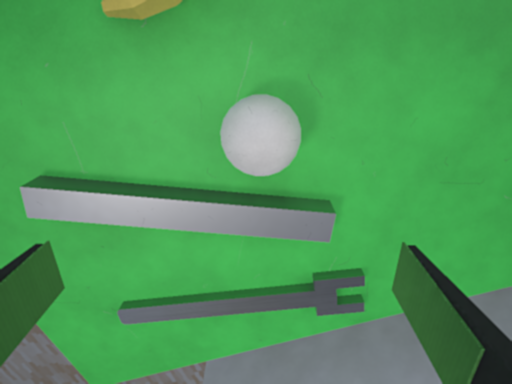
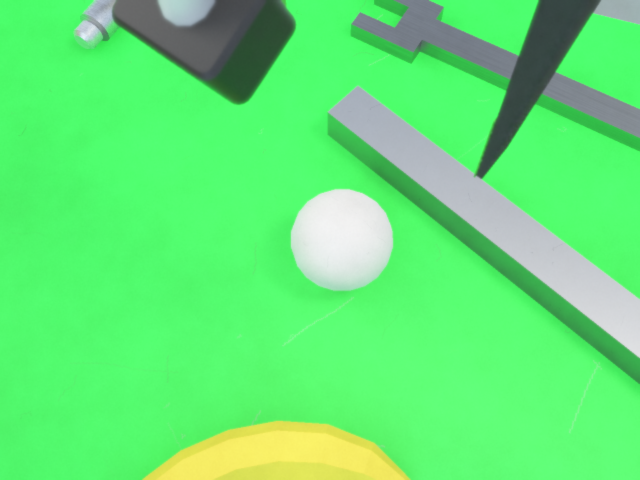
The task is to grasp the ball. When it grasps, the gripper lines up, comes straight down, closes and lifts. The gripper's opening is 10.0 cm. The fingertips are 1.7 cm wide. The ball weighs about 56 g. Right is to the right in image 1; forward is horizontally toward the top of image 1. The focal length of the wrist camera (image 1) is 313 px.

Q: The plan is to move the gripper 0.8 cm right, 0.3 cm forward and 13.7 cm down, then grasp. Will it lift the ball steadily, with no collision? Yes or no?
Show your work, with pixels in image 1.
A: Open fingertips: (185, 136) and (330, 136)
Their height above the table: 3.4 cm
Way in: clear.
The fingers overlap it by 2.2 cm from their tips.
Width at the pads: 5.4 cm
Once gripped, the pads press on it about 10° from head-on.
Weight: about 56 g
Center of mass: (260, 135), 0.1 cm horizontally from the middle of where it's gripped
The pads can hold that.
Answer: Yes

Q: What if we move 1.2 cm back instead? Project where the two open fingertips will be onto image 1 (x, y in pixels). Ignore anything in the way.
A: (68, 296) and (389, 298)

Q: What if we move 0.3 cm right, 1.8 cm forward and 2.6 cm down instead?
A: (97, 177) and (385, 177)

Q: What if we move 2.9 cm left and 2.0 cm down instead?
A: (11, 229) and (292, 229)

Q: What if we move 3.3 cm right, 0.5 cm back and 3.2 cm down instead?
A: (190, 224) and (446, 225)

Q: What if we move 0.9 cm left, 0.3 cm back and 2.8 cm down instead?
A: (79, 224) and (341, 224)

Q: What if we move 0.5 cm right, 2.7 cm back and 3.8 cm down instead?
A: (136, 260) and (362, 261)
